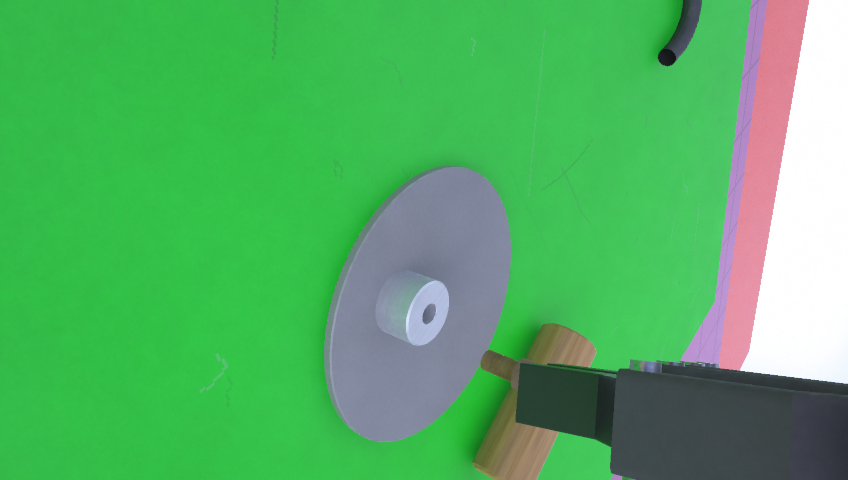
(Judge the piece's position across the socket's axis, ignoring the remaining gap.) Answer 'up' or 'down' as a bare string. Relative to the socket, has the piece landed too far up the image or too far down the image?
down
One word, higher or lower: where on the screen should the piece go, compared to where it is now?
higher
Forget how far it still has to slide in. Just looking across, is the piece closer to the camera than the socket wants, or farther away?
farther away
